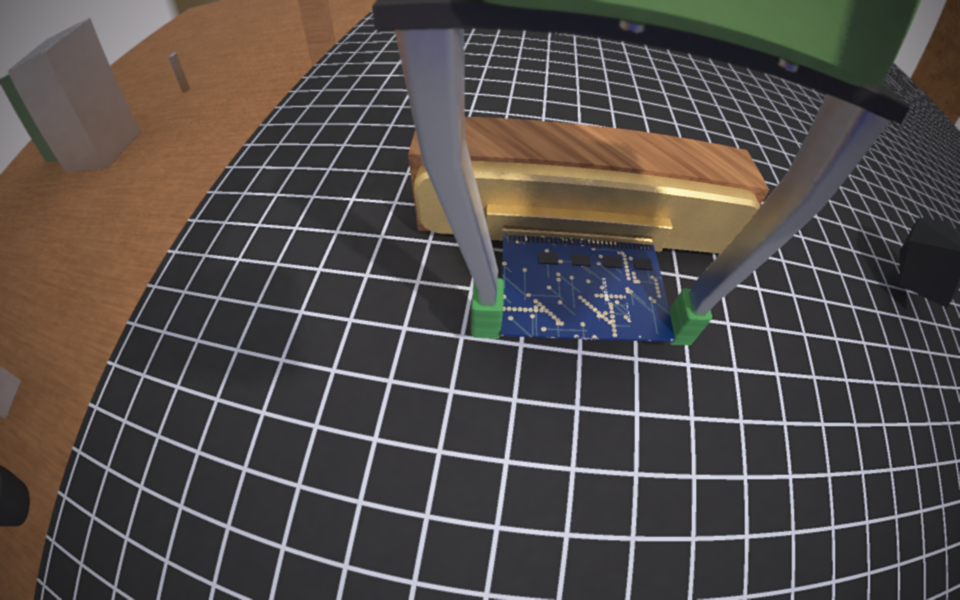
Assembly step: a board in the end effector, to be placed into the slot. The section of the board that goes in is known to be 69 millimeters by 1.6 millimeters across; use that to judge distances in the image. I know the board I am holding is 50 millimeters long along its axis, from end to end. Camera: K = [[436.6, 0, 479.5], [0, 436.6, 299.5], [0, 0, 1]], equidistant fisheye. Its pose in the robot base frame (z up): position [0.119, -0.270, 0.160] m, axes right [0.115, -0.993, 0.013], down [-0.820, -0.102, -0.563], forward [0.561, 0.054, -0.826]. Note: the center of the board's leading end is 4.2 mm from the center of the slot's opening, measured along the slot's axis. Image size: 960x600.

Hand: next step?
It's lined up and straight, so guide it straight in.
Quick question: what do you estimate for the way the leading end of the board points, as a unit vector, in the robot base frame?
[1.00, 0.07, 0.00]
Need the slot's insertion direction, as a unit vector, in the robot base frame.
[1.00, 0.06, 0.00]
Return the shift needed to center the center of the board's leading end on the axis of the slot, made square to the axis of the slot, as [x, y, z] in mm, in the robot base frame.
[0.0, -0.2, 0.0]
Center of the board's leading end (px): [580, 239]
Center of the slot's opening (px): [580, 233]
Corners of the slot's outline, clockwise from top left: [505, 226], [650, 237], [649, 240], [505, 229]
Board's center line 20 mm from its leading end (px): [585, 275]
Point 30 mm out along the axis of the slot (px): [586, 287]
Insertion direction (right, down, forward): [0.05, -0.82, 0.56]
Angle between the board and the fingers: 90 deg
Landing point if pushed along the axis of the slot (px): [580, 233]
